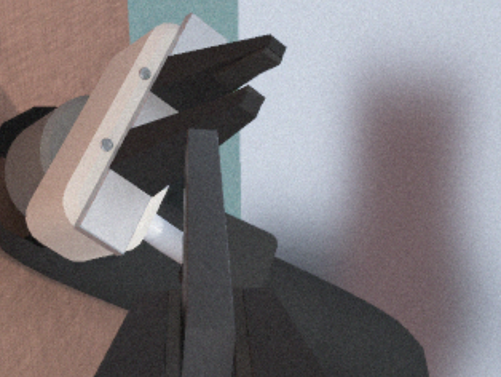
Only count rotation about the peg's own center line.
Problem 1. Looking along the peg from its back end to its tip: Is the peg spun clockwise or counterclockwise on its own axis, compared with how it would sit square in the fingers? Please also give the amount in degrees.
6° clockwise

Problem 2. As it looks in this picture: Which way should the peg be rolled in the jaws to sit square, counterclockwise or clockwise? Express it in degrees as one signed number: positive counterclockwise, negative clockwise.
+6

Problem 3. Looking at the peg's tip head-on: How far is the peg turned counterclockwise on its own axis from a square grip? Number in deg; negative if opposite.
+6

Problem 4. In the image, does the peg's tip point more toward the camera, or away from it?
Away

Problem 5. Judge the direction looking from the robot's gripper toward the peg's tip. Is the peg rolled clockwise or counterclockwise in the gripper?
Clockwise
